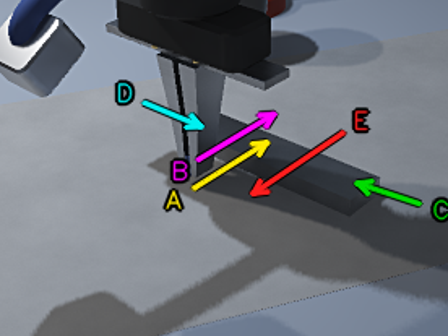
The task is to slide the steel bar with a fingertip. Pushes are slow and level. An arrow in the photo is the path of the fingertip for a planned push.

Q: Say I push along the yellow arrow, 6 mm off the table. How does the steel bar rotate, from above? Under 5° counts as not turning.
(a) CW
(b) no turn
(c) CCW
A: a
